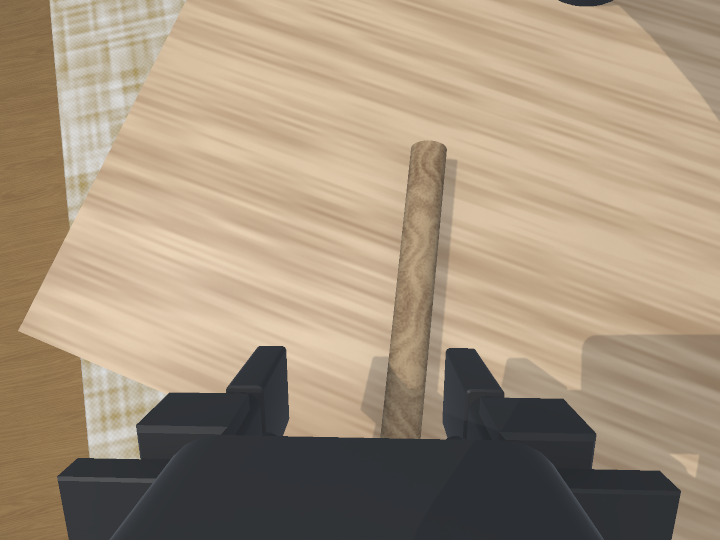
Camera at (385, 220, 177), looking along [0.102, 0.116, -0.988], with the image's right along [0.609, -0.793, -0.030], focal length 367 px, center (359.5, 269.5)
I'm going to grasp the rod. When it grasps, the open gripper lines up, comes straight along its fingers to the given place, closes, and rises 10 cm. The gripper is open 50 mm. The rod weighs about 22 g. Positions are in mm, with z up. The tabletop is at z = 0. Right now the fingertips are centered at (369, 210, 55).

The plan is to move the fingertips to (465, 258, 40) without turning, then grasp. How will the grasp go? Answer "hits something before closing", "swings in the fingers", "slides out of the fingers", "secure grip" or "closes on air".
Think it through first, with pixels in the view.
Open fingertips: (355, 109) and (479, 108)
Their height above the table: 40 mm
Way in: clear.
Between the pads: nothing. They close 20 mm short of it.
Answer: closes on air

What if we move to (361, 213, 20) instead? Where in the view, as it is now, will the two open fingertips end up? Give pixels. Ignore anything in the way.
(291, 380) and (411, 382)

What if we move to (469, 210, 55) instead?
(467, 150) and (613, 149)
